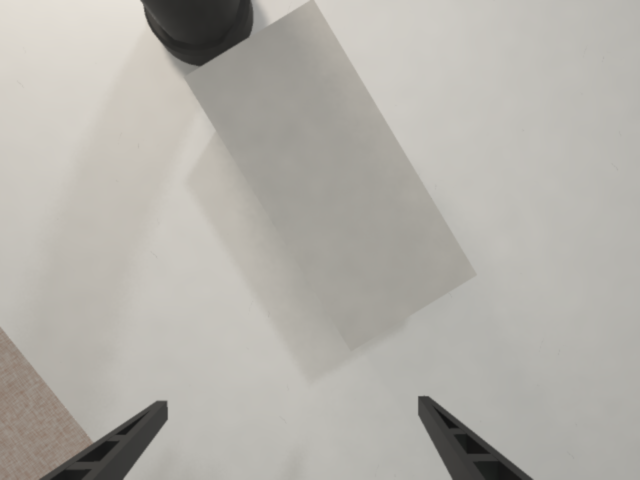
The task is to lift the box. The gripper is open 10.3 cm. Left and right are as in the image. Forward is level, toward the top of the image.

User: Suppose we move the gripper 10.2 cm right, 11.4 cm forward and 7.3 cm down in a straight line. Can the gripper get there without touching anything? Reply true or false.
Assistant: true
